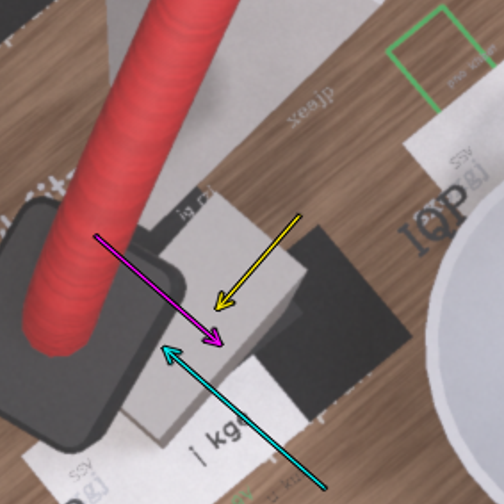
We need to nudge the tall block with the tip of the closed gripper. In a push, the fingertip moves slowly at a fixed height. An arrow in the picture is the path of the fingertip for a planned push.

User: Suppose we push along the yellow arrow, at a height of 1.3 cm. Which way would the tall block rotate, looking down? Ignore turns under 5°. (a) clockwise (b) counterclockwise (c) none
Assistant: c
